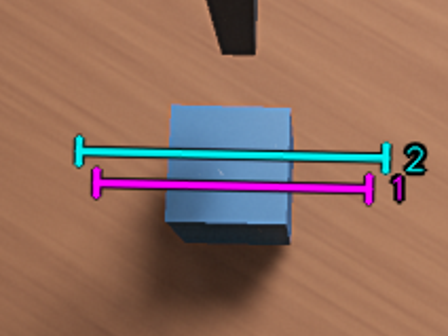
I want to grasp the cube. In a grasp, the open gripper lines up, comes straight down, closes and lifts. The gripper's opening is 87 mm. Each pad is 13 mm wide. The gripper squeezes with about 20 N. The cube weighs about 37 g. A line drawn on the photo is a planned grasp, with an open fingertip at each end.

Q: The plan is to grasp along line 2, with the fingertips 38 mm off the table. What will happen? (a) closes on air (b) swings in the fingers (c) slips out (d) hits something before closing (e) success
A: a
